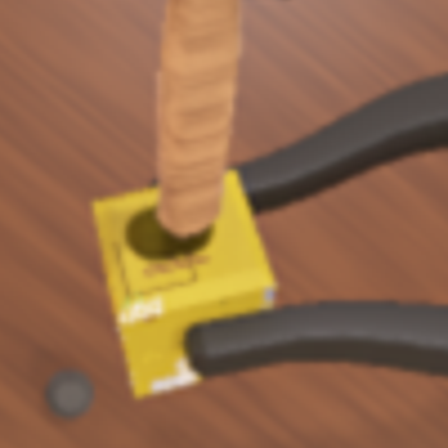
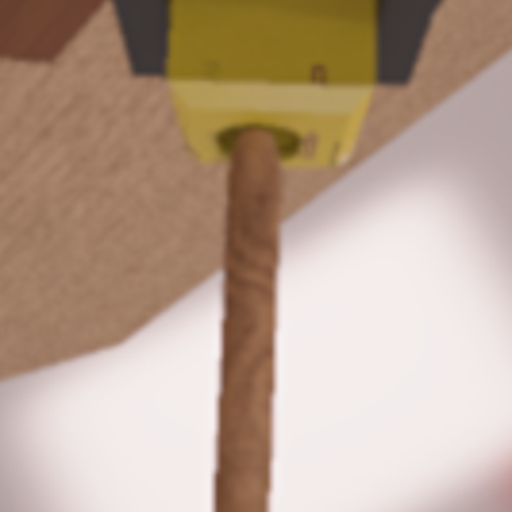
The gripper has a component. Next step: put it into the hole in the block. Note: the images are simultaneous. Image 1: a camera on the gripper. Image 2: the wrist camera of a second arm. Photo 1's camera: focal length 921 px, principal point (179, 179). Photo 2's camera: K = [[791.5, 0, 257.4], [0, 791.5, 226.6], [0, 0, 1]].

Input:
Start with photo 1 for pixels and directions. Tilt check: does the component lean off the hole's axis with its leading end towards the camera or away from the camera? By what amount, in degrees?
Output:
1° towards

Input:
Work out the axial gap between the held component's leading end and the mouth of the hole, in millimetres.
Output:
0.5

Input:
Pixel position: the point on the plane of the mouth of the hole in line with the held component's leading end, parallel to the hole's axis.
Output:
(189, 224)

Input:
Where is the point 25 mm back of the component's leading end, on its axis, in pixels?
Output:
(194, 134)

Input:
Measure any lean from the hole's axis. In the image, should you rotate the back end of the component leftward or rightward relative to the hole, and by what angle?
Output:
Leftward, 3°

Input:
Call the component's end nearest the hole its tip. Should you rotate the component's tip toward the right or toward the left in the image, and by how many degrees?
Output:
Toward the right, 3°

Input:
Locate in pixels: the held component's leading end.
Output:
(189, 223)

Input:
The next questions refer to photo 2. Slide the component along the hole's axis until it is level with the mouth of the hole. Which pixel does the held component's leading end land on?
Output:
(257, 135)

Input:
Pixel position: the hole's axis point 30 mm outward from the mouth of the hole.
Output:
(249, 366)

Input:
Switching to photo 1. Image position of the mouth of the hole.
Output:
(169, 230)

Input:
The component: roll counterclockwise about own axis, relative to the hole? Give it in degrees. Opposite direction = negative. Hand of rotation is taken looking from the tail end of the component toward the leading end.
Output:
6

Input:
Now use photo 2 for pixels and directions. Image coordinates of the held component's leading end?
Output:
(257, 139)

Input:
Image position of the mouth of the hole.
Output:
(258, 144)

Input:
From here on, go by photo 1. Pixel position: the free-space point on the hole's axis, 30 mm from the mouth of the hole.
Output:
(161, 123)

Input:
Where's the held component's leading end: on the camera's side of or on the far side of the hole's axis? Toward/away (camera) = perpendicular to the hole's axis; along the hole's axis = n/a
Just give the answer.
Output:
Far side

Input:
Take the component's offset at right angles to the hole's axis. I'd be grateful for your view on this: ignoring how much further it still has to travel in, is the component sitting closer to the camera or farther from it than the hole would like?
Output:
farther

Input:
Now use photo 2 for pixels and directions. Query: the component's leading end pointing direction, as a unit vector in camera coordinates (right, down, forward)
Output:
[0.04, -0.96, 0.28]
